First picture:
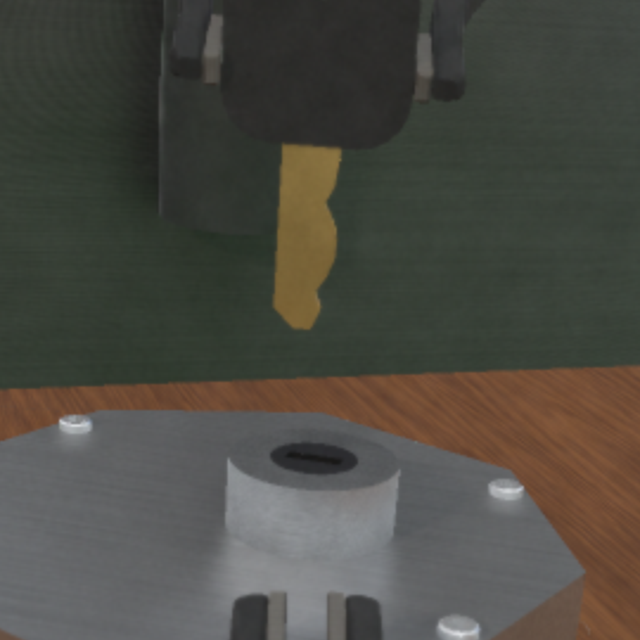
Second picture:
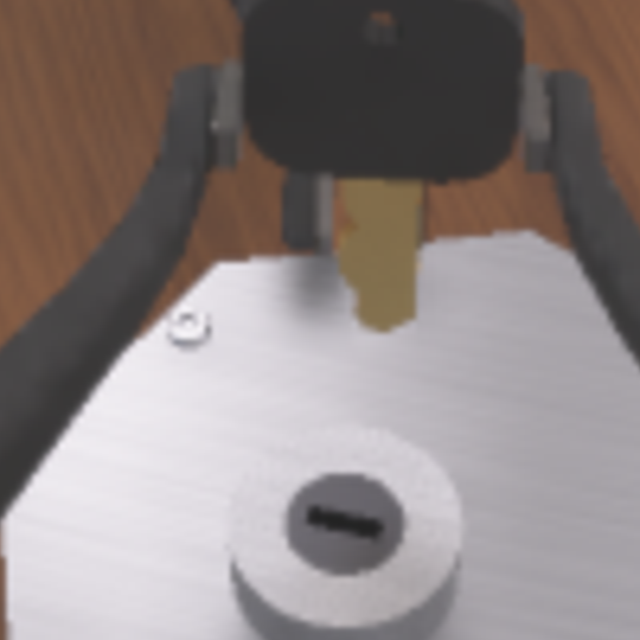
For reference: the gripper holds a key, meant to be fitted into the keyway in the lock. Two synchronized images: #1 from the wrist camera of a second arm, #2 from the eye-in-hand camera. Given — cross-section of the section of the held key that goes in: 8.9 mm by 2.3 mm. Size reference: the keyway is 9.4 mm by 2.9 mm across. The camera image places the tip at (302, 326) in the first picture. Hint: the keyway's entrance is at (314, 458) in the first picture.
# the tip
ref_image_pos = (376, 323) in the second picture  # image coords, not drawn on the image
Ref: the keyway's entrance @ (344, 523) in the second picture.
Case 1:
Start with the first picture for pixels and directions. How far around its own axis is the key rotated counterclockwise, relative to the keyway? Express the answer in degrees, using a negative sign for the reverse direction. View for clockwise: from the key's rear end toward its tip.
+10
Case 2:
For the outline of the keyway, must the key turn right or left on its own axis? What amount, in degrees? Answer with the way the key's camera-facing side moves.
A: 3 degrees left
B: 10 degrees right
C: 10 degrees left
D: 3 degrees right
C
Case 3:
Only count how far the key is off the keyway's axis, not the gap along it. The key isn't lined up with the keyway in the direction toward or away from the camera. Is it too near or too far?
Too near
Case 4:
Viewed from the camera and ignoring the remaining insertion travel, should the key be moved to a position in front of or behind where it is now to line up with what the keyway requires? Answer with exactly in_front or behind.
behind
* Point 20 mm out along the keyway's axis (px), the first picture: (322, 343)
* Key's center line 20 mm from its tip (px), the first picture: (310, 196)
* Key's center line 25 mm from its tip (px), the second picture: (379, 183)
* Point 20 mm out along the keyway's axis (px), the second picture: (344, 435)
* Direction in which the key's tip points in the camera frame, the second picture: [-0.04, 0.74, 0.67]
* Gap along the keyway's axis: 25.9 mm
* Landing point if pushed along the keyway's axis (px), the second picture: (373, 443)
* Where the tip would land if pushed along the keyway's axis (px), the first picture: (292, 483)
